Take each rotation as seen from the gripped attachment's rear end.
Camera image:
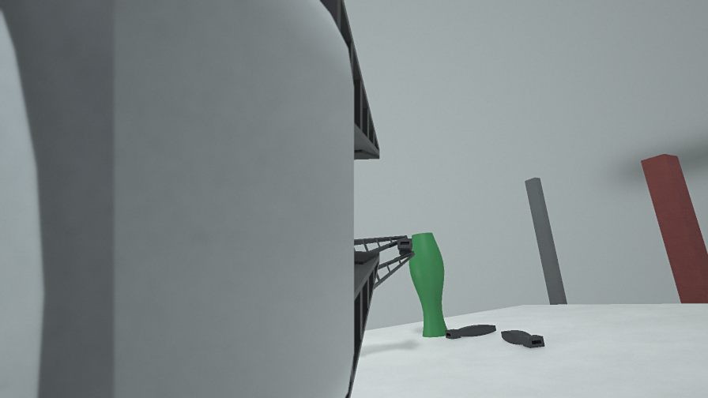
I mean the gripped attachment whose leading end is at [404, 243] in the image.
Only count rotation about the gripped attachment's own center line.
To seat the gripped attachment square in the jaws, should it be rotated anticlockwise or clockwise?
clockwise
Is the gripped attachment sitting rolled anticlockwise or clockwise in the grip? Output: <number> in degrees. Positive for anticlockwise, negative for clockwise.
19
